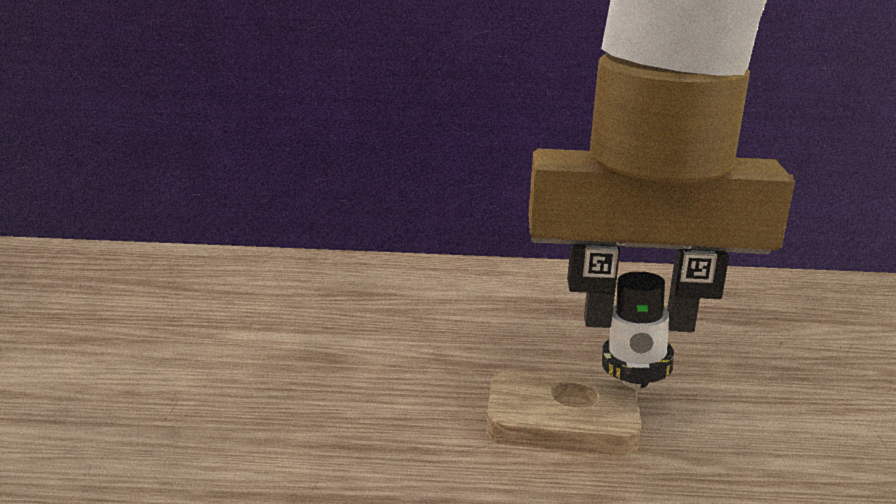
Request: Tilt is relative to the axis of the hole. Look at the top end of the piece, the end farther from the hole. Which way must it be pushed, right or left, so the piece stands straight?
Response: Right

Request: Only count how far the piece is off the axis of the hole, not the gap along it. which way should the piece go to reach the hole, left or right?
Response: left

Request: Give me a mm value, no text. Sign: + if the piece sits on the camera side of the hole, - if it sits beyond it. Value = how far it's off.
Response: -10.8
